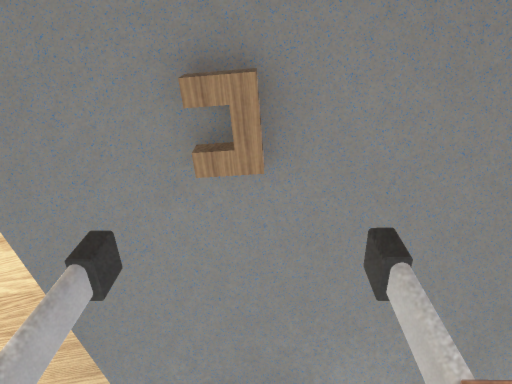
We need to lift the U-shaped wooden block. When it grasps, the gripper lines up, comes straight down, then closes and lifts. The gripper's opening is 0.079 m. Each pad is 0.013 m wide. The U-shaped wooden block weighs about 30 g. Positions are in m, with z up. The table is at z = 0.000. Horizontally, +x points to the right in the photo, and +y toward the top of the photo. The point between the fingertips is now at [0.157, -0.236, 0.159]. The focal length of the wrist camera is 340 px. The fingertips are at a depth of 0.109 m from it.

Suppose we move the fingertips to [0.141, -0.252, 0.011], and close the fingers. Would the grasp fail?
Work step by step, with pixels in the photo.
Open fingertips: [180, 145] and [288, 143]
Their height above the table: 0.011 m
Way in: clear.
The fingers overlap it by 0.008 m from their tips.
Width at the pads: 0.050 m
Once gripped, the pads press on it head-on.
Weight: about 30 g
Center of mass: [230, 124], 0.016 m horizontally from the middle of where it's gripped
The pads can hold that.
Answer: No.

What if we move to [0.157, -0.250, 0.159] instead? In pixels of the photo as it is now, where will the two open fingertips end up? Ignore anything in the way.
[126, 284] and [358, 284]
